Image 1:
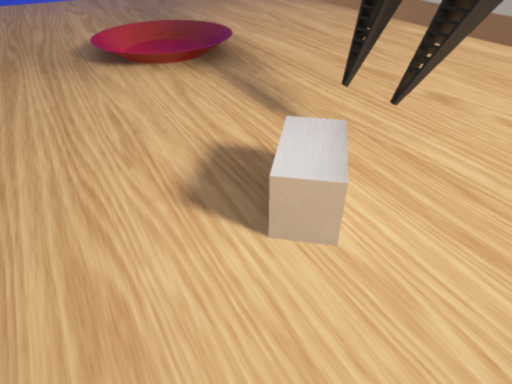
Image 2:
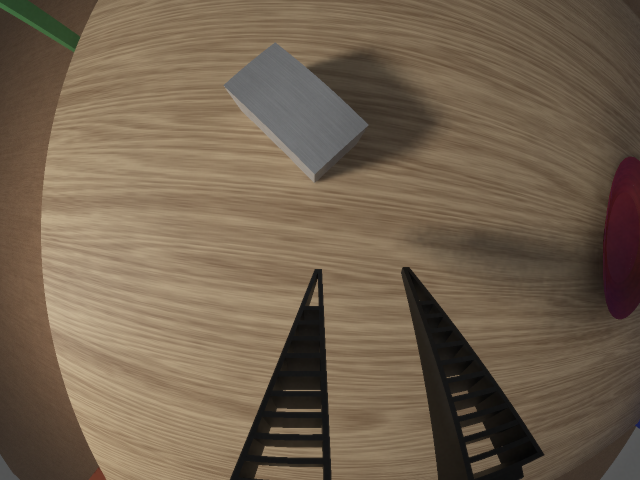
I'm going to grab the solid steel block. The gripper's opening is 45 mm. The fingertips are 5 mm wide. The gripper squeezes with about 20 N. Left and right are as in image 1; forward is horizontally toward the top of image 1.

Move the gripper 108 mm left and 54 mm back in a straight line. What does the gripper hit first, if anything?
The solid steel block
